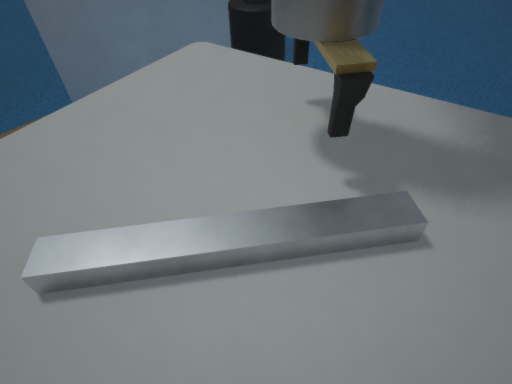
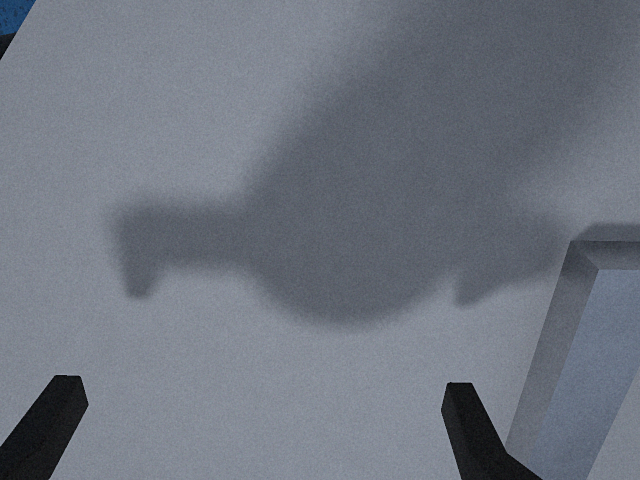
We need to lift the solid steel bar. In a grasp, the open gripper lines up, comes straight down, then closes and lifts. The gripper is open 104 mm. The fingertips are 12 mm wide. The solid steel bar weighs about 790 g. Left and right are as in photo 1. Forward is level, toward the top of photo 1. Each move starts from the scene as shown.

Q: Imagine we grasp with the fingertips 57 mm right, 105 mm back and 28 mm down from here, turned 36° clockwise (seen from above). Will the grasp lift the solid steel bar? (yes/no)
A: no

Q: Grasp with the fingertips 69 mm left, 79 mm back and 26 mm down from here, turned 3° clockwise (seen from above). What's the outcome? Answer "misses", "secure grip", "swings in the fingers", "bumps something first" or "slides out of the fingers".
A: bumps something first

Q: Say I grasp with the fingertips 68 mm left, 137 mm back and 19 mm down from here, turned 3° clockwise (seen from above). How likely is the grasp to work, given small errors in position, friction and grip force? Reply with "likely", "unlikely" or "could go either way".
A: could go either way

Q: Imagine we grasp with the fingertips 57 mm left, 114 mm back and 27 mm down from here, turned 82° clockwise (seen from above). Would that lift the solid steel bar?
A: No

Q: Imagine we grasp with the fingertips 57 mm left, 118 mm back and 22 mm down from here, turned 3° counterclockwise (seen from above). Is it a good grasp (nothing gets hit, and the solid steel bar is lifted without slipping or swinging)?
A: Yes

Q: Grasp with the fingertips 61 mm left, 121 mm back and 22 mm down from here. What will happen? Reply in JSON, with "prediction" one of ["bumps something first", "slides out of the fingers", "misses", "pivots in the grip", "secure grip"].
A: {"prediction": "secure grip"}

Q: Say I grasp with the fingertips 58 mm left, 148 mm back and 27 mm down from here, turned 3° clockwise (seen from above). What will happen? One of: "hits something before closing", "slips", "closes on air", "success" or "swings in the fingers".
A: success

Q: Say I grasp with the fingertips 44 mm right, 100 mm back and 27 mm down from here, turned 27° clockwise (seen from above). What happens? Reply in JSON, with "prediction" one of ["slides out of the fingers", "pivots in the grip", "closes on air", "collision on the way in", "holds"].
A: {"prediction": "pivots in the grip"}
